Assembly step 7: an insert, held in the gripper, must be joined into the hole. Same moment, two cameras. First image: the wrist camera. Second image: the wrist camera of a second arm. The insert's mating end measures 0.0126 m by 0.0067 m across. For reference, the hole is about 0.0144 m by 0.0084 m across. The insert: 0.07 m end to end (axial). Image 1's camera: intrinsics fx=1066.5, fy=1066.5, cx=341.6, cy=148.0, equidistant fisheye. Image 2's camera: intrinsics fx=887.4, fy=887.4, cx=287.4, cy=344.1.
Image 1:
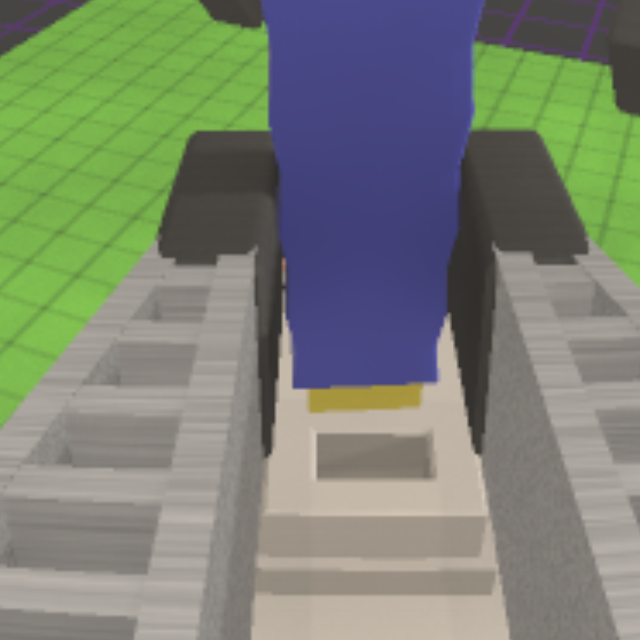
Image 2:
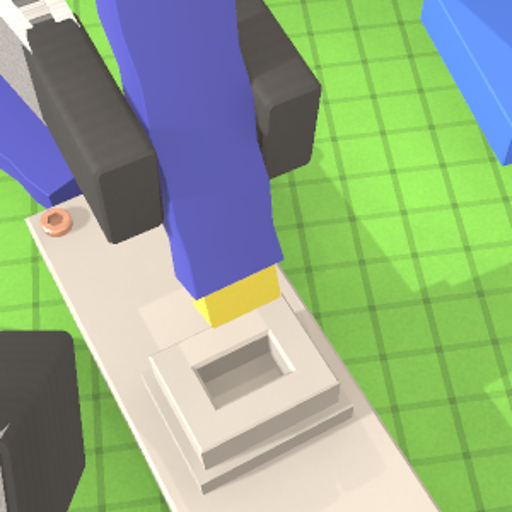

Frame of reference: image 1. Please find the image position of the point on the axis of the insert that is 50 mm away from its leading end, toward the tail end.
x=368, y=76
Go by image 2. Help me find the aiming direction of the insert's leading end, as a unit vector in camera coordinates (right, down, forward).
[0.15, 0.73, 0.67]
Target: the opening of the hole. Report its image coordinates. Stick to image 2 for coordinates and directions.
x=243, y=368
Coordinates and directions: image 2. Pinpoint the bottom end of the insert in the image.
x=238, y=303
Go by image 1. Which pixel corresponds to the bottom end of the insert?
x=362, y=385
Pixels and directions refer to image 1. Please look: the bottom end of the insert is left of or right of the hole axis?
Left
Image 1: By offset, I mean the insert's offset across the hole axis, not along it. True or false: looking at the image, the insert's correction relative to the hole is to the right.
True
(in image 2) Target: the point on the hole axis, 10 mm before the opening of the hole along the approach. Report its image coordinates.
x=240, y=341
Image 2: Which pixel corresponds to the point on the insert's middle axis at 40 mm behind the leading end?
x=182, y=72
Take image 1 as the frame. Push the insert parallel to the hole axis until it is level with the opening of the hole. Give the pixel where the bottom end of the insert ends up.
x=357, y=475
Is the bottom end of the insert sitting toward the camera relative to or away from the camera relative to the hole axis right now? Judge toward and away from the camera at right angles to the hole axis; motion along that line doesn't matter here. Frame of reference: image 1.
Toward
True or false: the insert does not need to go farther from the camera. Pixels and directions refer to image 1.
False
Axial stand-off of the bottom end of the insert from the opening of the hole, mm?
14.8 mm
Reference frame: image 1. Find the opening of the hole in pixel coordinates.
x=373, y=453
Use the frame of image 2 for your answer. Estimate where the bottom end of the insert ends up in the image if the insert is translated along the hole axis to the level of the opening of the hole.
x=243, y=346
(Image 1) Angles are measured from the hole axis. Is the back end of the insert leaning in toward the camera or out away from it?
toward
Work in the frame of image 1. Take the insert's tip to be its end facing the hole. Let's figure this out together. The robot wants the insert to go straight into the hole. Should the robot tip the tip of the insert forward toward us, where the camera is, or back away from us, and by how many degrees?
Forward toward us, 21 degrees.
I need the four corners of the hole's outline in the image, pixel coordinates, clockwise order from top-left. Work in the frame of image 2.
x=195, y=367, x=268, y=332, x=291, y=369, x=217, y=406
